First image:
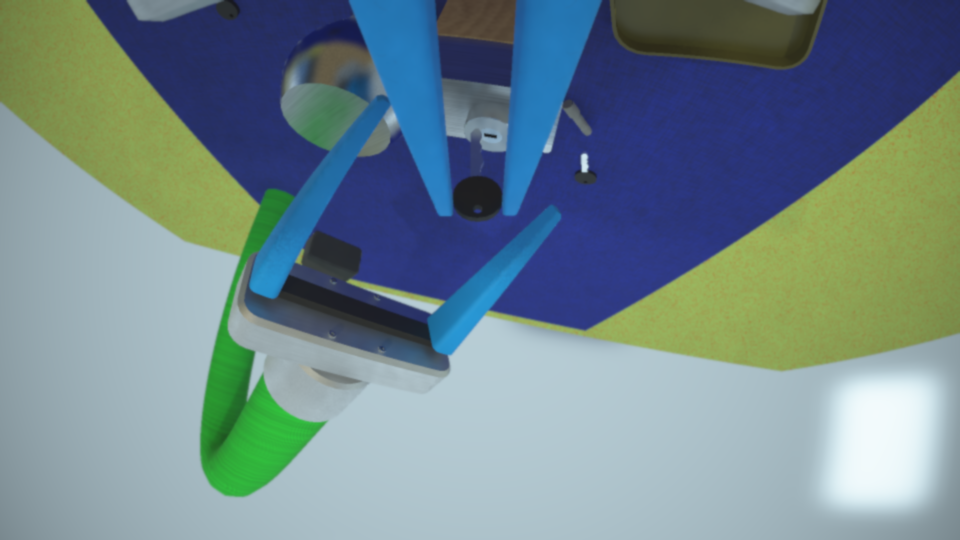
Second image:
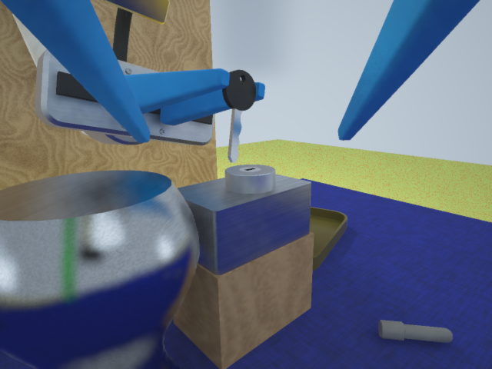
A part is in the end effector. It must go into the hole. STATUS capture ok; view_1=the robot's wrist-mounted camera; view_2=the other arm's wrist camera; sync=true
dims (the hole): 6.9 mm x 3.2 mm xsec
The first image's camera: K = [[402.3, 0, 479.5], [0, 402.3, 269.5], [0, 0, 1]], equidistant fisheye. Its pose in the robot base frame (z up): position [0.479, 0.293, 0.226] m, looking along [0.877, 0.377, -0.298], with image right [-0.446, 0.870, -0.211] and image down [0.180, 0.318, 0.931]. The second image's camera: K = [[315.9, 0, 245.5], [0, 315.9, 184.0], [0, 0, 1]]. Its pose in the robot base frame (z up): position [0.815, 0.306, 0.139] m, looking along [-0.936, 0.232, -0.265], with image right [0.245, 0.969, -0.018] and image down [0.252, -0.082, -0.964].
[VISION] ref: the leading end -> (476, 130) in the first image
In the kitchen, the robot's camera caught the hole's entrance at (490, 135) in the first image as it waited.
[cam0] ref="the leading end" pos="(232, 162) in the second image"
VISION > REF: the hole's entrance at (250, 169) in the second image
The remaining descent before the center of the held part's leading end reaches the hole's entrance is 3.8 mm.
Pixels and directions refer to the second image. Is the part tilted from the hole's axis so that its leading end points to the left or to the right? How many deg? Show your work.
Leading end at (232, 162)
50 mm back along its center line: (241, 75)
If it were straight, that would be at (230, 71)
The difference has a component of 10.6 px to the right
At about 1.8 px/mm, that's 10.6 / 1.8 = 5.9 mm
Its rear end leans asin(5.9 / 50) = 7° that way, so its leading end points to the left
Final answer: 7° left
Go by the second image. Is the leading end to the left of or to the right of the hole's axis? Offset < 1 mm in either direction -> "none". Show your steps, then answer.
Leading end at (232, 162), hole at (250, 169)
Gap along the axis ≈ 3.8 mm
Pushed straight in, it lands at (233, 169)
Its miss has a component of 17.0 px to the left
Scale that way ≈ 1.72 px/mm
Offset = 17.0 / 1.72 = 9.9 mm
Final answer: Left
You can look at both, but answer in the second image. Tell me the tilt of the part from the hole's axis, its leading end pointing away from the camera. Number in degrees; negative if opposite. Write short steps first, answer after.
If it were straight, the part would be seen about 79° from end-on
It's seen about 90° from end-on
Its rear end leans 90 - 79 = 11° further from the camera, so its leading end points nearer to the camera
Final answer: -11
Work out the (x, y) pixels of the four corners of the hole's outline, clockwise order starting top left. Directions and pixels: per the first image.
(484, 132), (497, 135), (496, 138), (484, 136)
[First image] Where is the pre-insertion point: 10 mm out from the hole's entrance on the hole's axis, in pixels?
(486, 150)
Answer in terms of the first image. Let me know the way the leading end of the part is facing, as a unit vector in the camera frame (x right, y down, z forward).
[-0.01, -0.93, 0.38]
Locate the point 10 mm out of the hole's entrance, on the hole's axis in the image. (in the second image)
(249, 152)
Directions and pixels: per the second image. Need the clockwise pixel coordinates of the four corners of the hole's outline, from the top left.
(243, 169), (252, 168), (256, 168), (247, 170)
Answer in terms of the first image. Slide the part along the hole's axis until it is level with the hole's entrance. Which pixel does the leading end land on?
(478, 124)
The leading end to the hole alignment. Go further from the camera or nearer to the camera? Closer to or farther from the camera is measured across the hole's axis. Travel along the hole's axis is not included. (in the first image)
Further
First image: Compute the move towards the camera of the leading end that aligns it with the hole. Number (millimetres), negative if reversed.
-6.7
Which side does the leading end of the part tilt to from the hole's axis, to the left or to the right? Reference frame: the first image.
Left
